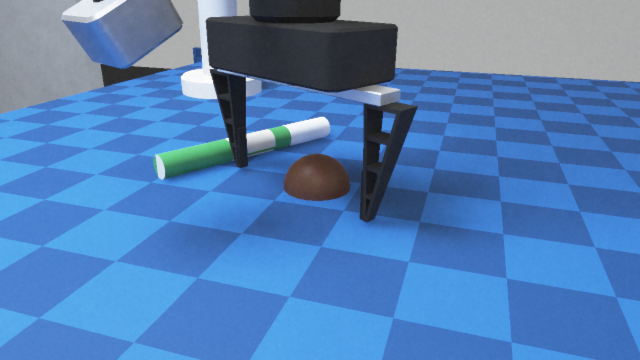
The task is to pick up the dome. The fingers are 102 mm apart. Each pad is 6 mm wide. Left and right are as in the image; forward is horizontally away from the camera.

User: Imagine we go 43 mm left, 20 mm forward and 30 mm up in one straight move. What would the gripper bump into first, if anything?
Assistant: The marker
